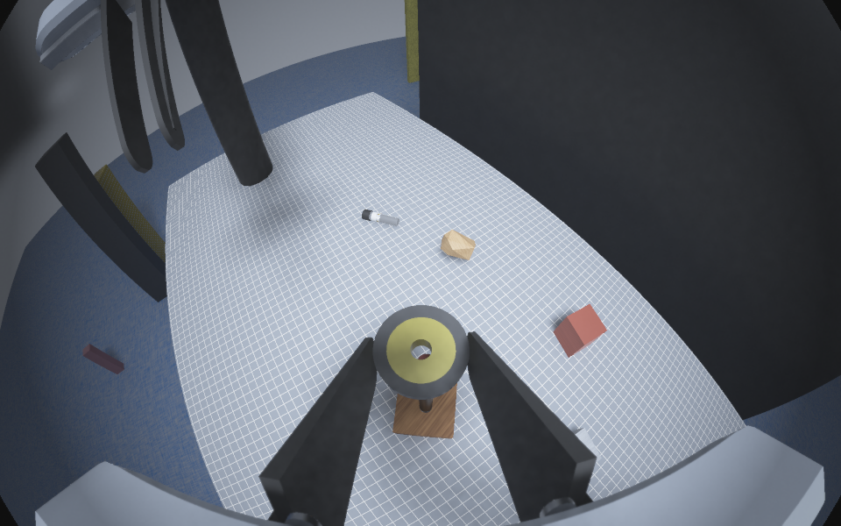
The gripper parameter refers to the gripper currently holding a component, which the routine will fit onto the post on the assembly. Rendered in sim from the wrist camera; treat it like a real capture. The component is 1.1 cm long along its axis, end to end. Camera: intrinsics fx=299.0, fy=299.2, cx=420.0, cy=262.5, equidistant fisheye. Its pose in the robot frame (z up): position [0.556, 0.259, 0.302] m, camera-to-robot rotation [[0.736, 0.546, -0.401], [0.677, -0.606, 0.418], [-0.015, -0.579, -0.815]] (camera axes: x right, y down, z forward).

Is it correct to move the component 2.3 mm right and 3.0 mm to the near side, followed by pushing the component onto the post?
Not yet. Tilt the component's top 4 deg to the far side, pivoting on its bottom. Then make that move, and guide it straight on.

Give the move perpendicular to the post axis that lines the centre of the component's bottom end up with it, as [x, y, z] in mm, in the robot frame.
[3.7, -0.6, 0.0]

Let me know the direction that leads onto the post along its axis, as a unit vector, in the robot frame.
[0.00, 0.00, -1.00]

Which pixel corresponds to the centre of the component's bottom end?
(421, 355)

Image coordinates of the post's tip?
(426, 362)

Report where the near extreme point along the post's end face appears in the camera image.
(426, 370)

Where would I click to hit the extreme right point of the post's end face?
(435, 361)

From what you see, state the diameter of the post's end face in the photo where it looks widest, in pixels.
18 px

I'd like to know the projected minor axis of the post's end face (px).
17 px

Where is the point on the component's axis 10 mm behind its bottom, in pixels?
(421, 350)

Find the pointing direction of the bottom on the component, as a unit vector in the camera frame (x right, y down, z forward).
[0.02, 0.52, 0.85]

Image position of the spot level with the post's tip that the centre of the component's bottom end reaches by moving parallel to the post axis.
(421, 356)

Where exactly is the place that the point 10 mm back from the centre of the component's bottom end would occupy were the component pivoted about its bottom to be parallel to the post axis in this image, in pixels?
(421, 348)

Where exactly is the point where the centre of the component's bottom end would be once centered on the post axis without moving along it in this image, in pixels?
(426, 361)
